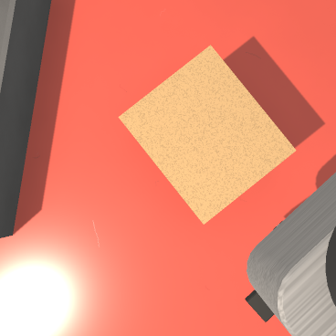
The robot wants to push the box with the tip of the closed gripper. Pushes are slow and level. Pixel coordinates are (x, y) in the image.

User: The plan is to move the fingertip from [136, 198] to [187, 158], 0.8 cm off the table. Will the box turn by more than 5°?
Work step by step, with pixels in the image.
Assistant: In the image, it goes mostly right.
The center of mass is at [203, 141]. Projected to the push's height, it's at [201, 146].
The push's line passes through the center of mass.
Pushing right, through the center of mass, slides it with almost no turn.
Answer: No
